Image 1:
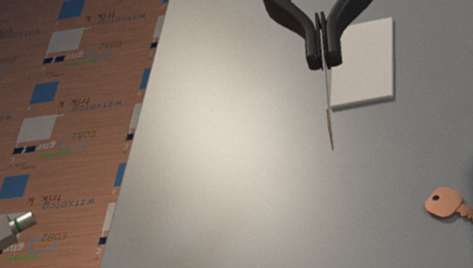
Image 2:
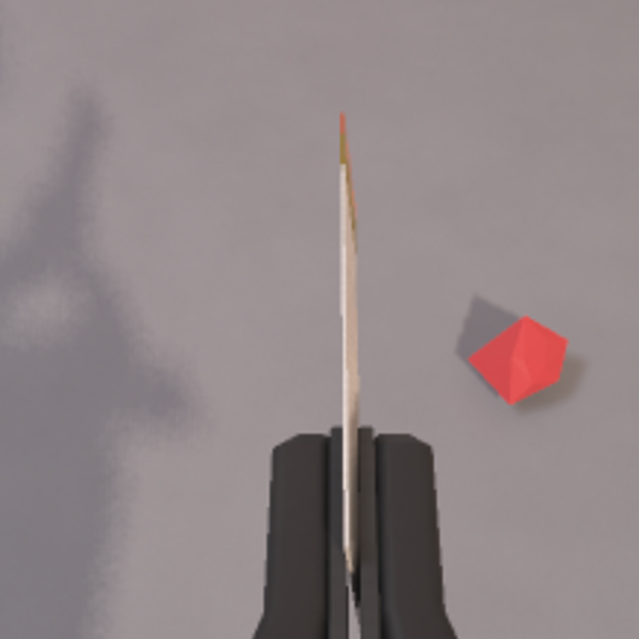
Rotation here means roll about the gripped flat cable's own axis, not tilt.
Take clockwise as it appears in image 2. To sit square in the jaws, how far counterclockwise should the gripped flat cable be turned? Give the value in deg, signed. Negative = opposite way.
-5
